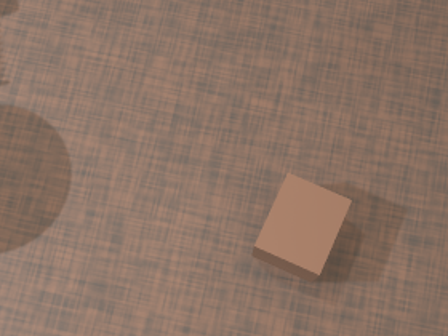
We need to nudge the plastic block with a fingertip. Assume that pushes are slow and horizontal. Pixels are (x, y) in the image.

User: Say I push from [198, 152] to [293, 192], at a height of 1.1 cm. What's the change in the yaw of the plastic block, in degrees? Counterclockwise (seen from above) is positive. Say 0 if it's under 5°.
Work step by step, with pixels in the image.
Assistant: In the image, it goes mostly right.
The center of mass is at [299, 229].
The push's line passes above the center of mass.
Pushing right, above the center of mass, turns it clockwise.
Answer: -29
